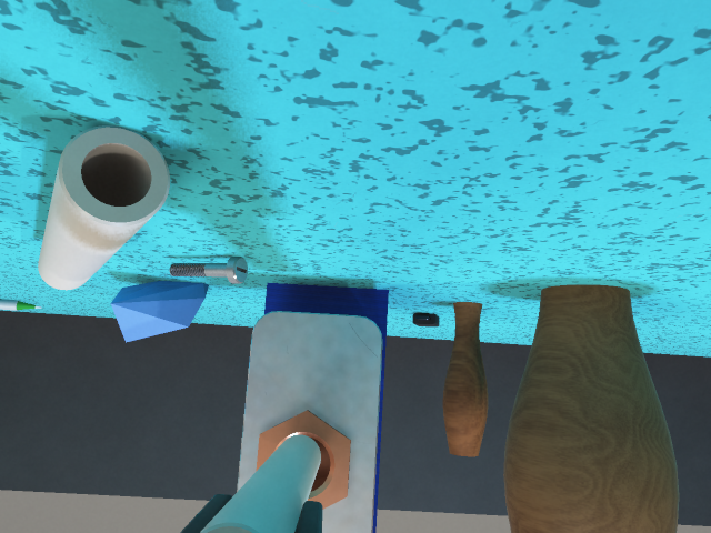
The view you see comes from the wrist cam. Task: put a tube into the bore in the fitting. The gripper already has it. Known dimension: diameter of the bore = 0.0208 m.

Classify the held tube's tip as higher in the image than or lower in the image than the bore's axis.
higher
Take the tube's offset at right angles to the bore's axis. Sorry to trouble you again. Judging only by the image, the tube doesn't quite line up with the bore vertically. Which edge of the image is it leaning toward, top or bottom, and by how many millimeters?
Top, 4 mm
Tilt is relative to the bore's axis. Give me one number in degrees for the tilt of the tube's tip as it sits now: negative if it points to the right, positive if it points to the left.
+2.3°
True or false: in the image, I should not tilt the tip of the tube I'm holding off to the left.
True
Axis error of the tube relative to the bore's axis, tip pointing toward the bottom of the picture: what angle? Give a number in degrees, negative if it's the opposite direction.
-0.4
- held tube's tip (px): (299, 457)
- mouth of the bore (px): (302, 465)
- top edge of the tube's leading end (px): (299, 434)
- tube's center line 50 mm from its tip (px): (281, 486)
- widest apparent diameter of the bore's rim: 57 px
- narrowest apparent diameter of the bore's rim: 54 px
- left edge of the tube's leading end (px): (277, 457)
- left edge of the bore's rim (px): (275, 465)
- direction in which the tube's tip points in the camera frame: [-0.01, 0.17, 0.98]
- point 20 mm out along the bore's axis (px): (294, 475)
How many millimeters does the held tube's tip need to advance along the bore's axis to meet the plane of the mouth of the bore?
Can't tell exactly when looking along the axis: probably 0 to 21 mm. A side view would help.
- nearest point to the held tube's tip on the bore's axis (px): (300, 467)
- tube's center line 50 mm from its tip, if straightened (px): (274, 485)
